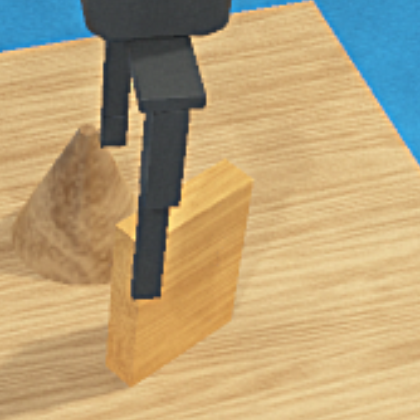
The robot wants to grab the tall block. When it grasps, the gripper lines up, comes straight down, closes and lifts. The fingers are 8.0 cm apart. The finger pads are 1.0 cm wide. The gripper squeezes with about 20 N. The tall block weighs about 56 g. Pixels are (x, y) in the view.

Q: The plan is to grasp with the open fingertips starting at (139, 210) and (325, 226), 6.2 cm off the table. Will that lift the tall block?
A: No.
